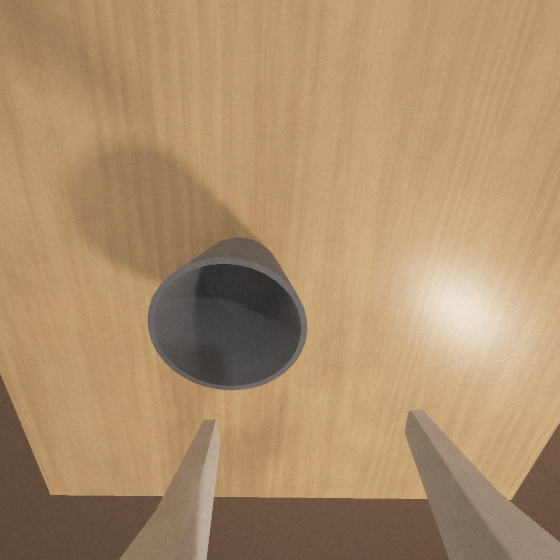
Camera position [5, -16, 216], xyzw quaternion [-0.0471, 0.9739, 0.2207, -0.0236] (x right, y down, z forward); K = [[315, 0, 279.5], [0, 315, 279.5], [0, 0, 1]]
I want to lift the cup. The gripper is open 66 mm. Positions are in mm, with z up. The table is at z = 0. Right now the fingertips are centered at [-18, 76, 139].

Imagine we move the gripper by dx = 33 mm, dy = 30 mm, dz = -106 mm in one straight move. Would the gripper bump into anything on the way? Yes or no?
Yes
